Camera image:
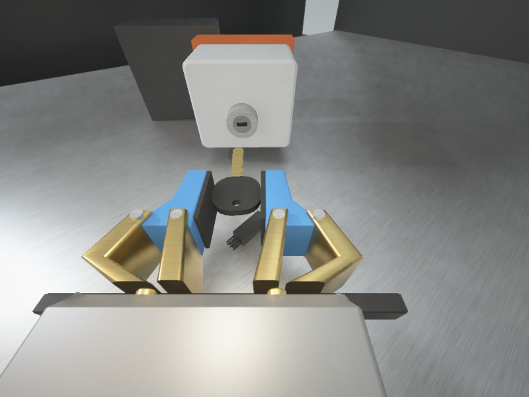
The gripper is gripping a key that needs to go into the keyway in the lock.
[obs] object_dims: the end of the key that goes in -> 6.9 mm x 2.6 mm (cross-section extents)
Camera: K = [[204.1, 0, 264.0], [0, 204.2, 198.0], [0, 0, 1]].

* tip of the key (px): [238, 148]
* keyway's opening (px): [242, 124]
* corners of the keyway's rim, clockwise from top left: [236, 122], [247, 122], [247, 126], [237, 126]
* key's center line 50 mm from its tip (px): [236, 207]
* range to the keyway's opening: 15.1 cm
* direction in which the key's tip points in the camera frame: [-0.07, -0.73, 0.68]
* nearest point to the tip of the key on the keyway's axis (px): [240, 141]
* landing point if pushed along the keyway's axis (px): [240, 131]

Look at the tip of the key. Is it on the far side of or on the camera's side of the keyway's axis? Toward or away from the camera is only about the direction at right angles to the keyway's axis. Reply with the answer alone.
far side

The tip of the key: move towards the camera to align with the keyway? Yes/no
yes

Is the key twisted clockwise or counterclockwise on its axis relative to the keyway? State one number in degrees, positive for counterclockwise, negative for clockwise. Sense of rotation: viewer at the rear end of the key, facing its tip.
0

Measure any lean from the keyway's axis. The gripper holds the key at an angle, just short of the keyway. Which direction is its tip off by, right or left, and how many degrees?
Left, 3 degrees

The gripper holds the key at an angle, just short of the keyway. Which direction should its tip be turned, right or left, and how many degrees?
Right, 3 degrees
